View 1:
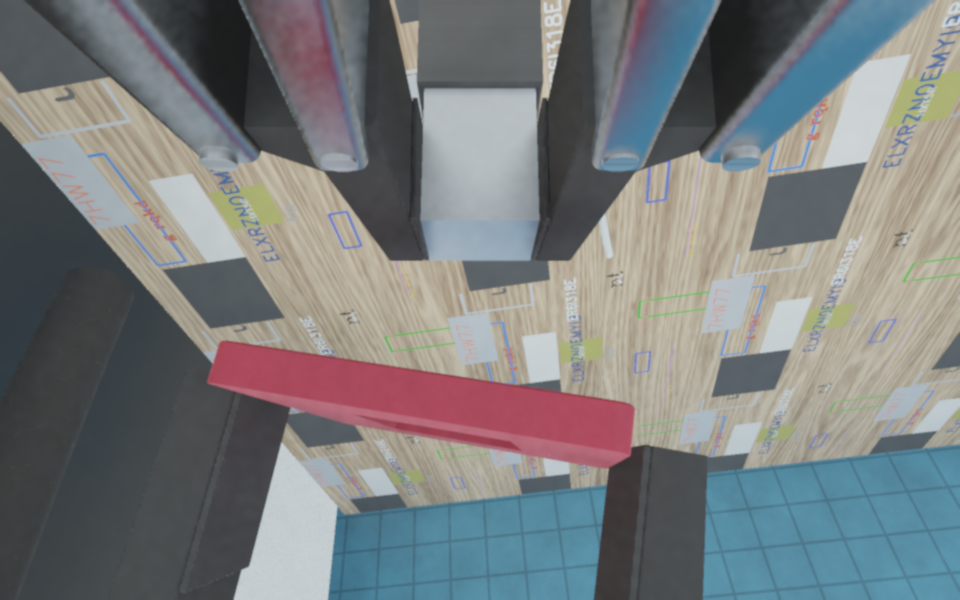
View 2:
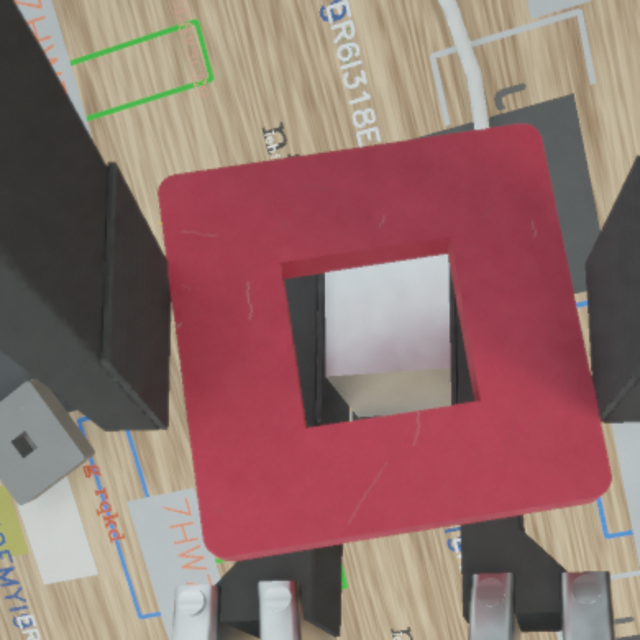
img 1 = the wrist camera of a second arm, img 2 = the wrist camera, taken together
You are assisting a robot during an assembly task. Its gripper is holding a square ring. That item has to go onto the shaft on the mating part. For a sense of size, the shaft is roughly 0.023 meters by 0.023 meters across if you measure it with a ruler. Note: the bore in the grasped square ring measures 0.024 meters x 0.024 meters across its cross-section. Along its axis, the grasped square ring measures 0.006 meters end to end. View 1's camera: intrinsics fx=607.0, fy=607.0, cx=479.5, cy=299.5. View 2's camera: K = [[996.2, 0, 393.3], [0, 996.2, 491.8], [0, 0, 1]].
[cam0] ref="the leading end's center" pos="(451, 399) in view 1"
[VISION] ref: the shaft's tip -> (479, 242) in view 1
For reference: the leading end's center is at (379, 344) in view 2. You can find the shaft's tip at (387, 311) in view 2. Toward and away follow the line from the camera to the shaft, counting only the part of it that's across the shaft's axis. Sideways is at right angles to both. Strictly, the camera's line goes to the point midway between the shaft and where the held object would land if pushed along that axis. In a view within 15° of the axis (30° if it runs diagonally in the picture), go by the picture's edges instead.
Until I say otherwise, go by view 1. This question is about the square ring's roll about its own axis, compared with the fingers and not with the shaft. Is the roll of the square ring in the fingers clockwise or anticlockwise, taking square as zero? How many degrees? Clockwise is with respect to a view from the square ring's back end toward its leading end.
8° anticlockwise
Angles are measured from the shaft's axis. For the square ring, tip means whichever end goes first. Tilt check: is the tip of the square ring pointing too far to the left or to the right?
right
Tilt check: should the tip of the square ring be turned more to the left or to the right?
left
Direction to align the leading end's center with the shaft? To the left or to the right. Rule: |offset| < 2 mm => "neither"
Right
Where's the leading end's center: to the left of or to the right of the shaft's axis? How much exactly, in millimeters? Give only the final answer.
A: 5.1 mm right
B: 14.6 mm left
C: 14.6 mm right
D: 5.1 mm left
D
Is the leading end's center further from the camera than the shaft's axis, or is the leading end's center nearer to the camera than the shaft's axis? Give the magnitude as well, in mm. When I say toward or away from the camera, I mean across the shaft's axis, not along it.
18.4 mm nearer
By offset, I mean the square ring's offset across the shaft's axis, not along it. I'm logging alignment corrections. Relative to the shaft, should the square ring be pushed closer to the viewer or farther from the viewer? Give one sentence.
It should be pushed farther from the viewer.
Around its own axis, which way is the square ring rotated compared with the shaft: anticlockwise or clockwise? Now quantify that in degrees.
8° anticlockwise
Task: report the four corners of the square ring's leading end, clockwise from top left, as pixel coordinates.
(211, 337), (638, 403), (609, 439), (353, 397)
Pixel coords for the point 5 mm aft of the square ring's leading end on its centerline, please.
(446, 429)
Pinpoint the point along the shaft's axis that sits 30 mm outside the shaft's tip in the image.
(479, 384)
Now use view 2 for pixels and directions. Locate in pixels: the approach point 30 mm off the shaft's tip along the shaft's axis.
(353, 241)
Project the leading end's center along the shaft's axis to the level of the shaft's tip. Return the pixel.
(415, 408)
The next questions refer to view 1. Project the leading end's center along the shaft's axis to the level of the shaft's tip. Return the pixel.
(454, 205)
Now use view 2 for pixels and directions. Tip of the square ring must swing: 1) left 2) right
2
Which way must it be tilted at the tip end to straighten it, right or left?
right
